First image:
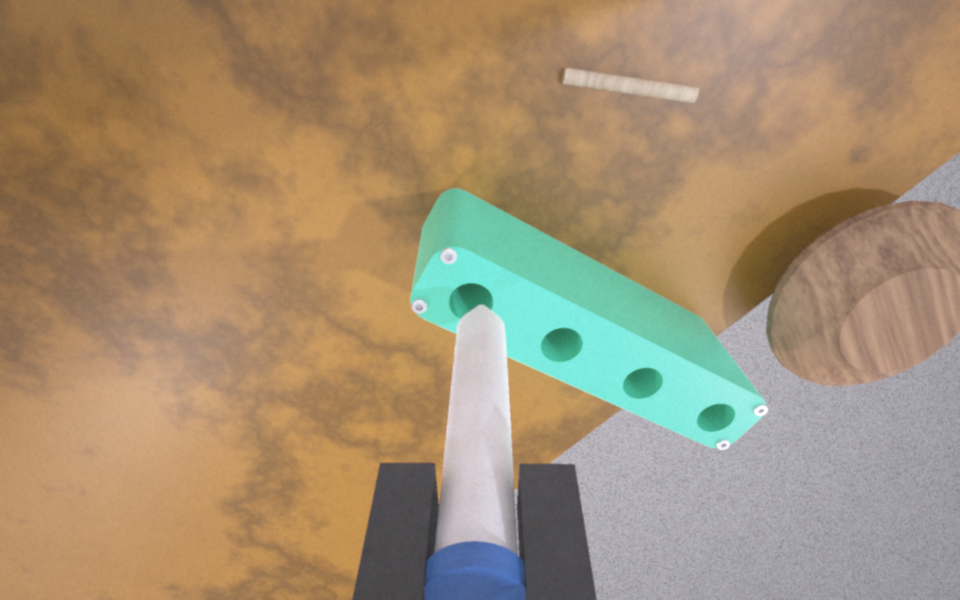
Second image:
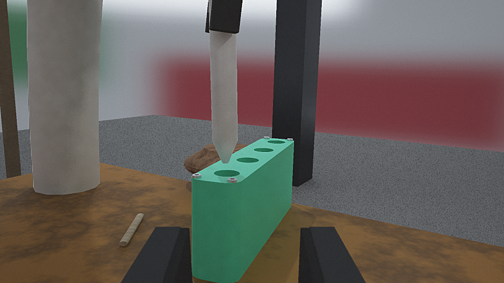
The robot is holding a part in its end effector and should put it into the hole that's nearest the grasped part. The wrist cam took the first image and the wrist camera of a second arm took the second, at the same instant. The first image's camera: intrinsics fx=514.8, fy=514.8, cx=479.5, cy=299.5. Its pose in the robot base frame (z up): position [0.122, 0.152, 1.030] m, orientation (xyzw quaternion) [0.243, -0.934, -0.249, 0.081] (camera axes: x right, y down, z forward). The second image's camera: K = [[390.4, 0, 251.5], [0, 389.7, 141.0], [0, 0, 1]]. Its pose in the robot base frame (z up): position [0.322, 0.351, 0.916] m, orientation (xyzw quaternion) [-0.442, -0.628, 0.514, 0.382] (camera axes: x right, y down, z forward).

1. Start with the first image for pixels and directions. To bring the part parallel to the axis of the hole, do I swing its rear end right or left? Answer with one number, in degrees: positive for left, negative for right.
-2

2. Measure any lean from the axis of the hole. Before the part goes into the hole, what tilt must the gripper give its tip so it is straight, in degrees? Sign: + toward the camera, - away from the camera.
+2°

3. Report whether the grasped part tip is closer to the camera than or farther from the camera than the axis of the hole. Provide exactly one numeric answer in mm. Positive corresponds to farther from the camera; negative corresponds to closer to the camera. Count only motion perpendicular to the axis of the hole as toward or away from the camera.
-0.5
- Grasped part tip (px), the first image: (481, 309)
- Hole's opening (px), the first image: (471, 302)
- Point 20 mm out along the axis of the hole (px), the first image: (472, 328)
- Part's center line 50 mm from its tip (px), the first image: (479, 384)
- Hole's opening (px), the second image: (226, 173)
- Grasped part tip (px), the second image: (225, 162)
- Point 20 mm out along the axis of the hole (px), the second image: (227, 146)
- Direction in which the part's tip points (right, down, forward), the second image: [0.00, 0.97, 0.23]
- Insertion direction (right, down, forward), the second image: [-0.03, 0.98, 0.18]
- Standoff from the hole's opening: 6.9 mm
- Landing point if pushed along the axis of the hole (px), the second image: (225, 171)
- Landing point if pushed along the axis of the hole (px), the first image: (480, 301)

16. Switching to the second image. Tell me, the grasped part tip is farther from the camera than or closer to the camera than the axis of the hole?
Farther
